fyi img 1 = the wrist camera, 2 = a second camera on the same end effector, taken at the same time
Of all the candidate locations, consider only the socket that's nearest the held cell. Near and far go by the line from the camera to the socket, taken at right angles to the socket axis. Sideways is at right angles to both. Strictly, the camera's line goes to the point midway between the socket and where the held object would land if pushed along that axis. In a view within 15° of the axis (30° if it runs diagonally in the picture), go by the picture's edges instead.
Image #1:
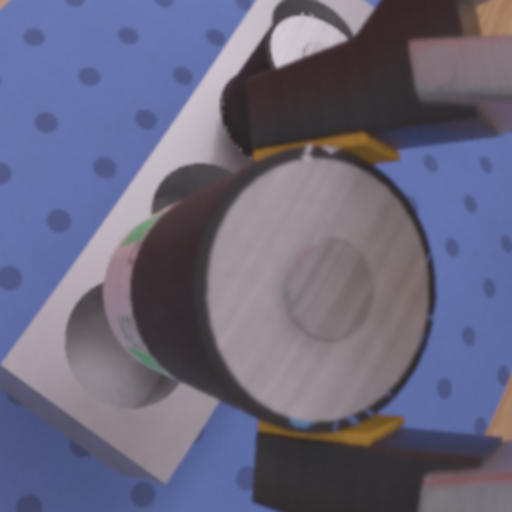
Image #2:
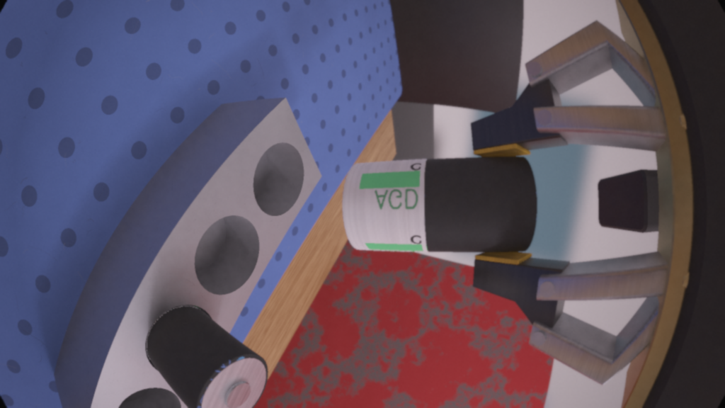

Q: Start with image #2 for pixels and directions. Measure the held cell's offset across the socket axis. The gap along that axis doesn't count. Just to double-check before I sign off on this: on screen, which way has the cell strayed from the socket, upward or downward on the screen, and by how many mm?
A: Downward, 4 mm
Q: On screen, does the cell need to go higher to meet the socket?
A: Yes
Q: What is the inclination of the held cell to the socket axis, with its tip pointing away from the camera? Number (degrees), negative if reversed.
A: -2.4
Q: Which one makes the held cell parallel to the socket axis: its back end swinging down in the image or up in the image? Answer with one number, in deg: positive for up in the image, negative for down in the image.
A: -12.4
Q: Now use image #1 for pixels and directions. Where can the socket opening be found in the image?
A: (129, 342)
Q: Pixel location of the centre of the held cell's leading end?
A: (183, 292)
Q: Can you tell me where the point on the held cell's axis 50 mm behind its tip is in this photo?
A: (288, 290)
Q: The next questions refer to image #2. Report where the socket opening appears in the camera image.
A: (281, 179)
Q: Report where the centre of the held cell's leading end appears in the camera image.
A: (359, 206)
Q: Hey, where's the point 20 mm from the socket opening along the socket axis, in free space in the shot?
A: (315, 186)
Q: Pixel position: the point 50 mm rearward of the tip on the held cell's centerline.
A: (494, 204)
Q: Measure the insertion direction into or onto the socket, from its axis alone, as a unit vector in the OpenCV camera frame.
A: [-0.90, -0.20, 0.39]
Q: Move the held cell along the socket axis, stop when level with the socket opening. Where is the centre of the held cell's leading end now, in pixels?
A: (278, 188)
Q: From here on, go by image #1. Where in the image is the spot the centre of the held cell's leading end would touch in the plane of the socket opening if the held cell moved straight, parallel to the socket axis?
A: (131, 327)
